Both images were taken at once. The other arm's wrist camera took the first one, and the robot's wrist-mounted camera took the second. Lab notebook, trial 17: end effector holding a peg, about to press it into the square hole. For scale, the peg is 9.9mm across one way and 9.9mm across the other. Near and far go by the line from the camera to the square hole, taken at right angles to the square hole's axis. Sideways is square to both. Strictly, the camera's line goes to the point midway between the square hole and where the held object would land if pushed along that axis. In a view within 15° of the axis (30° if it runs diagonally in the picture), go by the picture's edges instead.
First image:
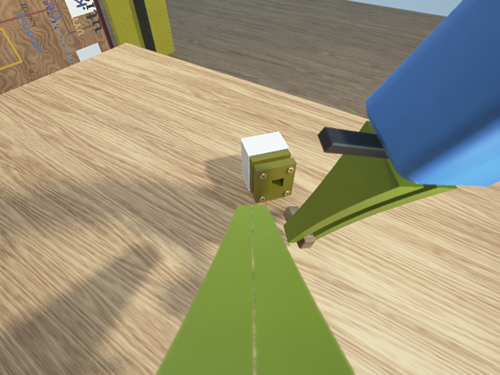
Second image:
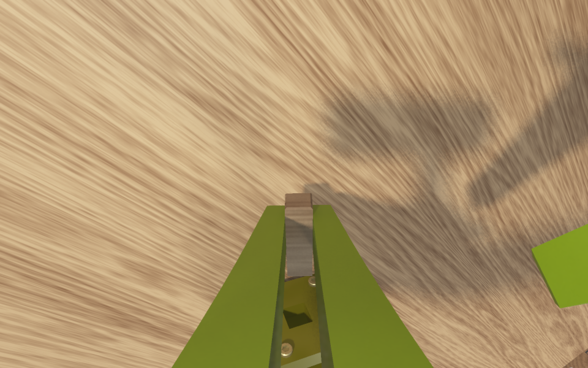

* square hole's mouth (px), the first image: [277, 183]
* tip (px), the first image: [290, 209]
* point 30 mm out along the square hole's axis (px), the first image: [290, 208]
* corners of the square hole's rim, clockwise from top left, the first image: [271, 180], [283, 178], [282, 186], [271, 189]
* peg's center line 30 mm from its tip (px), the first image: [305, 239]
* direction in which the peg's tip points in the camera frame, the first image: [-0.29, -0.71, 0.64]
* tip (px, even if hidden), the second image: [299, 268]
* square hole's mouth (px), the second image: [297, 315]
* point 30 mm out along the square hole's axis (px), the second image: [295, 269]
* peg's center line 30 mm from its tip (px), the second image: [298, 210]
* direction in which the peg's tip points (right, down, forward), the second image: [0.02, 0.84, 0.54]
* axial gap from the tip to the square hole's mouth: 31.8 mm
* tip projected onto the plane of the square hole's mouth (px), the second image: [300, 317]
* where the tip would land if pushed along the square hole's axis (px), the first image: [276, 182]
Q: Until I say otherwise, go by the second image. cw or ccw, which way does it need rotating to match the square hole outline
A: ccw
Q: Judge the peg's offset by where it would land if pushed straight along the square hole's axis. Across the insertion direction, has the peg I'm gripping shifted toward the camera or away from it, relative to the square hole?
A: It has shifted toward the camera.
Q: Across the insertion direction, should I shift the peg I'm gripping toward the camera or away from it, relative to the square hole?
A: I should shift it away from the camera.
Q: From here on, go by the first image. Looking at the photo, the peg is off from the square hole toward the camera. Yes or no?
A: Yes
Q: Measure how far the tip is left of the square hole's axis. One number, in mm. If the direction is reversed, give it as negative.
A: 0.4
